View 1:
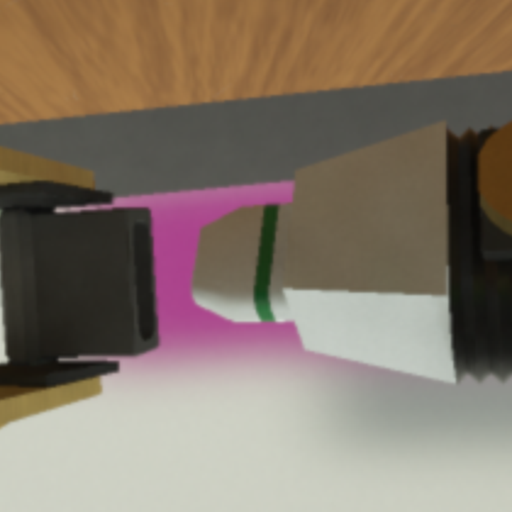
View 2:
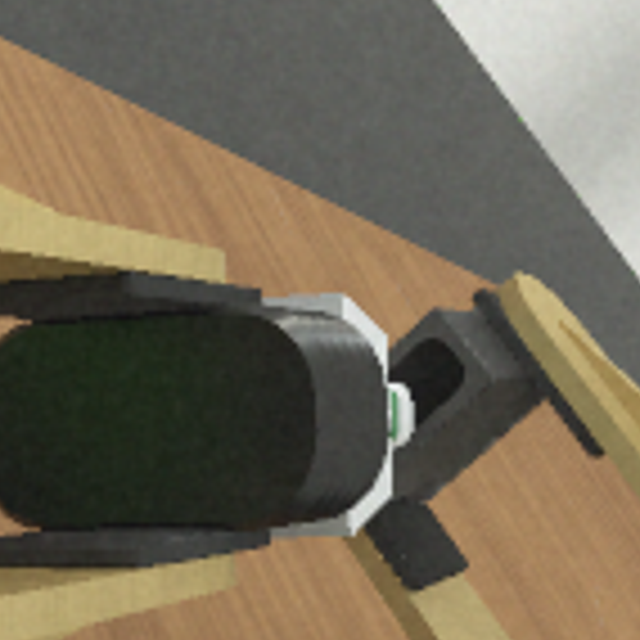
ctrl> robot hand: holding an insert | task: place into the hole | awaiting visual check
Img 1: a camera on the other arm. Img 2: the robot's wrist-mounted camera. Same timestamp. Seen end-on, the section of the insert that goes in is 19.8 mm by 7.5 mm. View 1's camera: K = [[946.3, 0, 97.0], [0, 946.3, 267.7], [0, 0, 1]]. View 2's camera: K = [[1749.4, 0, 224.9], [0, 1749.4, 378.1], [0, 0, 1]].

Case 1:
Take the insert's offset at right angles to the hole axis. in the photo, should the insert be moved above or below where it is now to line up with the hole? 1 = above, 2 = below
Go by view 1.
2
